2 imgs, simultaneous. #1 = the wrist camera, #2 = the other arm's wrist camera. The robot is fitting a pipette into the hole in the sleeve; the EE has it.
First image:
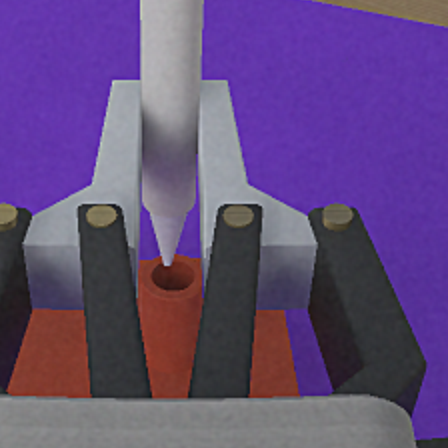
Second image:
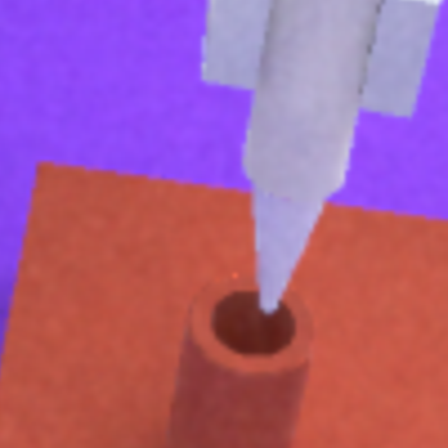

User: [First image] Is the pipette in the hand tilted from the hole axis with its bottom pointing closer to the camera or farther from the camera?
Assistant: Farther
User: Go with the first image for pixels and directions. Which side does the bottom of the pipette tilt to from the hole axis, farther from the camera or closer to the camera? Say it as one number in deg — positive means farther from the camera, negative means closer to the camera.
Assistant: 5
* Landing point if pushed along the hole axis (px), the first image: (167, 274)
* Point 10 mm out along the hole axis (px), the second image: (265, 261)
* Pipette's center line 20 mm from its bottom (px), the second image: (294, 165)
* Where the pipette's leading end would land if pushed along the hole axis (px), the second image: (263, 327)
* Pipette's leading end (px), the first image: (167, 263)
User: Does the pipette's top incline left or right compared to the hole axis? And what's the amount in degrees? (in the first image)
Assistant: 1° right
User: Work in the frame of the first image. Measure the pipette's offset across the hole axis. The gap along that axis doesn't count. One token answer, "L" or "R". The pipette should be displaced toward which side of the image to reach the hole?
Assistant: R
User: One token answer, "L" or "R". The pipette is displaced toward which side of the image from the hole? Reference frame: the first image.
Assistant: L
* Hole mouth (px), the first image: (173, 275)
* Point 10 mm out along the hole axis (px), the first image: (173, 241)
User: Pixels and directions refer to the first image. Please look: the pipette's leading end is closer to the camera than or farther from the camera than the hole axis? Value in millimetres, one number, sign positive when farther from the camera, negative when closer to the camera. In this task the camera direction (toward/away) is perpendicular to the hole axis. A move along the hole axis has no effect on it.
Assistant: 0.3
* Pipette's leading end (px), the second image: (268, 305)
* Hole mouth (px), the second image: (253, 323)
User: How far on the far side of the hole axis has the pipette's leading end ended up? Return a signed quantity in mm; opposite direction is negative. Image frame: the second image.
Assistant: -0.2
